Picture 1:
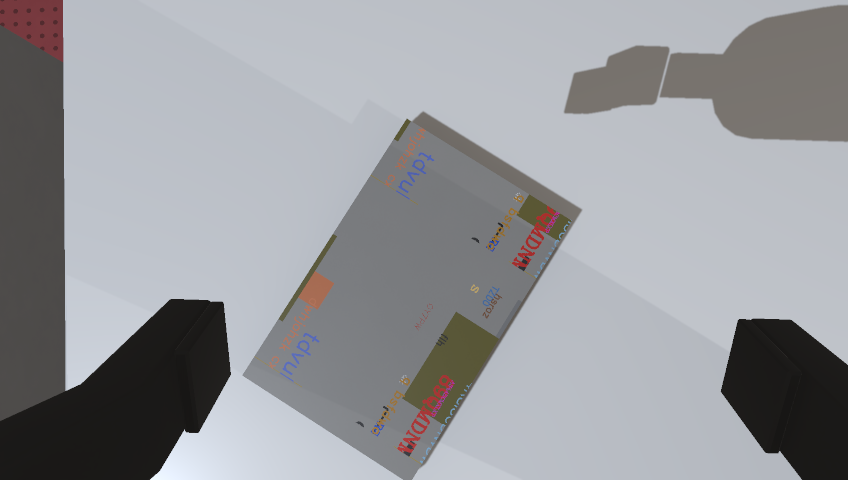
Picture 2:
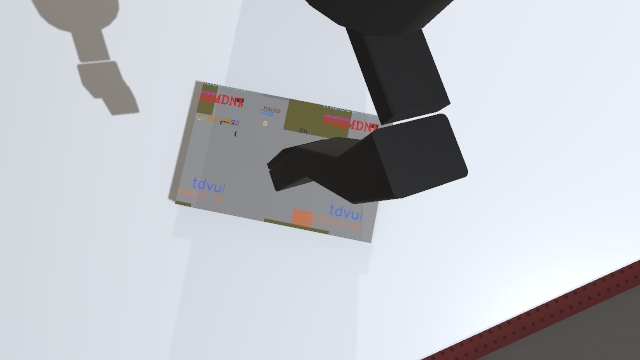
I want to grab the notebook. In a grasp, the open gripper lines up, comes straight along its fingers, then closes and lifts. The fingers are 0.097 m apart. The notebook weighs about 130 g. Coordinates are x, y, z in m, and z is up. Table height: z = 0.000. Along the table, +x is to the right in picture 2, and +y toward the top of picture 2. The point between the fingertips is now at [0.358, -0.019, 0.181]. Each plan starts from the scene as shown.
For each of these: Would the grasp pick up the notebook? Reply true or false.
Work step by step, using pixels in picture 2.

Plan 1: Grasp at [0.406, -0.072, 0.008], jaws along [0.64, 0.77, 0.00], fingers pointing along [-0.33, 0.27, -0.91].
Open fingertips: [305, 258] and [389, 155]
Their height above the table: 0.008 m
Way in: a finger hits the notebook at [387, 151].
Answer: false

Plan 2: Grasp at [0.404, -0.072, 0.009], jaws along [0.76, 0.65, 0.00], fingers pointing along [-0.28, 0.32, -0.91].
Open fingertips: [294, 250] and [395, 163]
Their height above the table: 0.009 m
Way in: clear.
The fingers overlap it by 0.007 m from their tips.
They meet a corner or a slope.
That's too steep for friction to hold.
Answer: false
